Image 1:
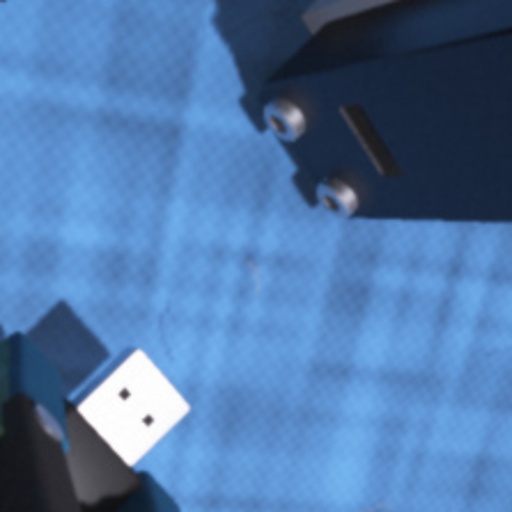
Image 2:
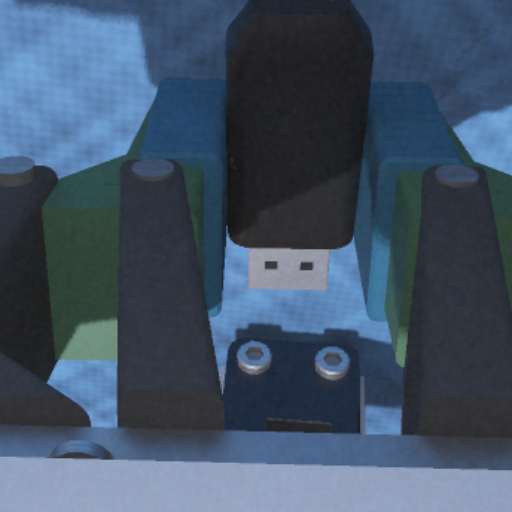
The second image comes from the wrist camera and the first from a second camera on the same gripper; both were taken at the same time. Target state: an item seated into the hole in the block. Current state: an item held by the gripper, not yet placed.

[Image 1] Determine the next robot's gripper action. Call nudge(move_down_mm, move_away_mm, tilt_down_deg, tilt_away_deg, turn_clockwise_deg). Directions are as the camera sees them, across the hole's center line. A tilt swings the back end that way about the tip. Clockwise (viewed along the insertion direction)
nudge(-3.2, -1.2, 0, 0, 3)
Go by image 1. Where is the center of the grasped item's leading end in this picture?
(160, 376)
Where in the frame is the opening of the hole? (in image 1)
(371, 141)
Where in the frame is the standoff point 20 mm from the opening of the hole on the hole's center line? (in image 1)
(265, 244)
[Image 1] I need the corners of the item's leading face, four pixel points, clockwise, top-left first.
(128, 344), (139, 347), (192, 408), (179, 403)
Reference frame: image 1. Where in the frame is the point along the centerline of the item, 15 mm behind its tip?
(83, 450)
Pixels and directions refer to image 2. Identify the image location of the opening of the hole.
(297, 431)
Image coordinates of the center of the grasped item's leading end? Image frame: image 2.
(287, 279)
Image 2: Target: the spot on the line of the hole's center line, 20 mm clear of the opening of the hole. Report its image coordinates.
(302, 367)
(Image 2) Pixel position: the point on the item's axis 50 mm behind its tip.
(301, 1)
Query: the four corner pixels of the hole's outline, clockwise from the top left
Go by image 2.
(265, 417), (331, 422), (330, 445), (263, 440)
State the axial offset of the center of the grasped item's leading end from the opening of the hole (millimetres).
42.9 mm
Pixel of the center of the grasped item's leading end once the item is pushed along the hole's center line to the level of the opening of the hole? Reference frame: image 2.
(279, 431)
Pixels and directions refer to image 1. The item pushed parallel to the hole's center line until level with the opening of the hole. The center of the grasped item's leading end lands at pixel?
(384, 161)
